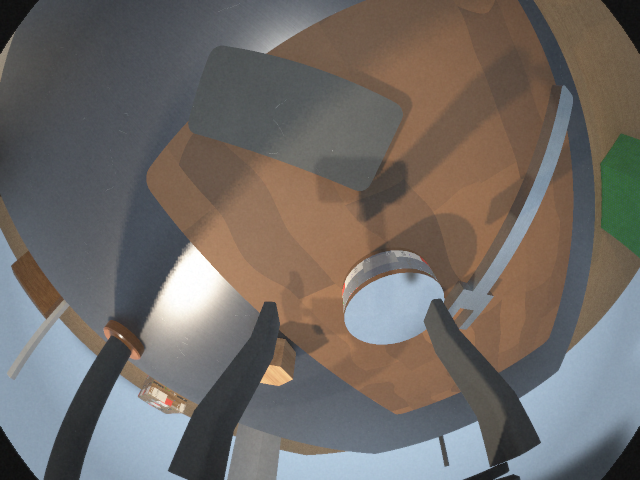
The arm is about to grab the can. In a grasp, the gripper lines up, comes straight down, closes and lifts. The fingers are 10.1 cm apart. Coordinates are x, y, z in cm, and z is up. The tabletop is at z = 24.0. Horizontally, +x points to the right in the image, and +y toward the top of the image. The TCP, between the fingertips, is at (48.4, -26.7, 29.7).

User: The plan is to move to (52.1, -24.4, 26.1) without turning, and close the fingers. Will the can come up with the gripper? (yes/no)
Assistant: no
